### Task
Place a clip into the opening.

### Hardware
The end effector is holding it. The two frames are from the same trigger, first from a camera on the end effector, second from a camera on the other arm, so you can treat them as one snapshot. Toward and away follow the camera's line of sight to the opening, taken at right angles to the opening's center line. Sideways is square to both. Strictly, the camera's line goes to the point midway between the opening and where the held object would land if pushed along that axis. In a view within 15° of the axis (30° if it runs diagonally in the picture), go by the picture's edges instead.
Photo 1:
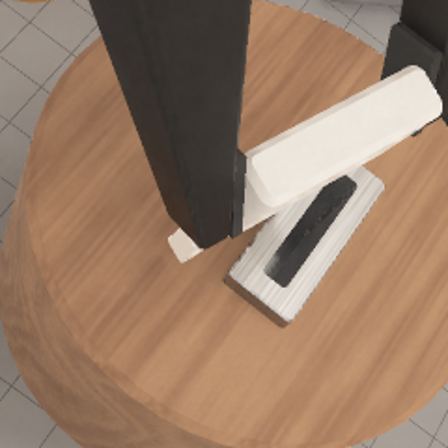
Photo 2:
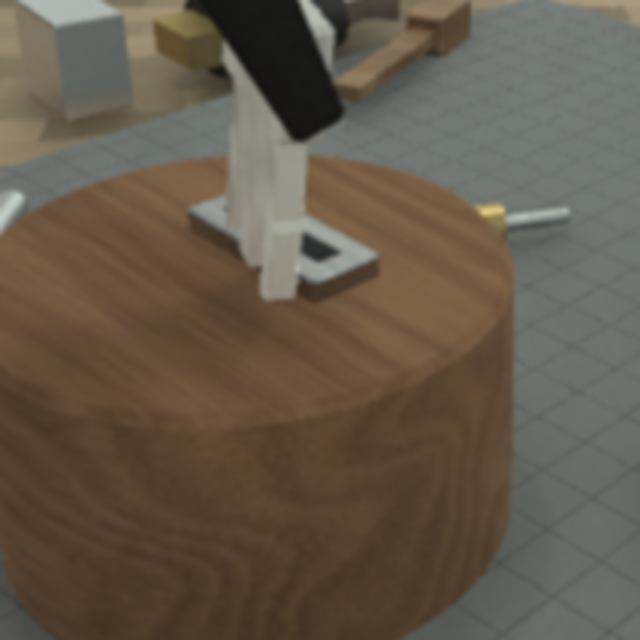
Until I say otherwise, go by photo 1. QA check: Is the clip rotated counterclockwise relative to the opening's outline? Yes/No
No
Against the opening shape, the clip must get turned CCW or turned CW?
CCW
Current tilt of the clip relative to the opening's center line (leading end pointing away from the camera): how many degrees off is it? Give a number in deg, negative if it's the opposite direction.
5.6
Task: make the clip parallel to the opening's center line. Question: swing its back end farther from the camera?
yes
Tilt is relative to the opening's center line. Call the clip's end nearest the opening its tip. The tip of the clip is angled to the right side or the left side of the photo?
It is angled to the left side.
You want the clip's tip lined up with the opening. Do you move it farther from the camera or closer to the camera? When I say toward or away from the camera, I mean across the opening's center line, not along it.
farther
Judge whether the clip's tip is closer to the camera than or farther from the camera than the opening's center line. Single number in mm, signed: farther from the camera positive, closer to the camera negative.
-13
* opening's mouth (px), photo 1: (312, 226)
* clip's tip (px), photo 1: (231, 219)
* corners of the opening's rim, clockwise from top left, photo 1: (337, 167), (359, 185), (285, 289), (261, 271)
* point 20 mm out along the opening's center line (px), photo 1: (360, 181)
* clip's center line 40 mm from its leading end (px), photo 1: (330, 145)
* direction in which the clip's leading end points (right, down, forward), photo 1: [-0.30, 0.16, 0.94]
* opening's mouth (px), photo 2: (280, 230)
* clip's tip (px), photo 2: (259, 259)
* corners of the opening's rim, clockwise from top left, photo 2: (220, 208), (245, 199), (343, 252), (318, 263)
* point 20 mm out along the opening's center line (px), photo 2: (272, 123)
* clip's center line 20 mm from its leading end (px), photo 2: (267, 147)
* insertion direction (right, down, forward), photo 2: [-0.03, 0.88, 0.48]
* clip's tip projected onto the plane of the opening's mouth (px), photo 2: (260, 279)
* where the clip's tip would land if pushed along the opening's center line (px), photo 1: (224, 227)
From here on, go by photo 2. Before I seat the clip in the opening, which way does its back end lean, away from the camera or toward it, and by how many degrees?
Toward the camera, by 2.2 degrees.
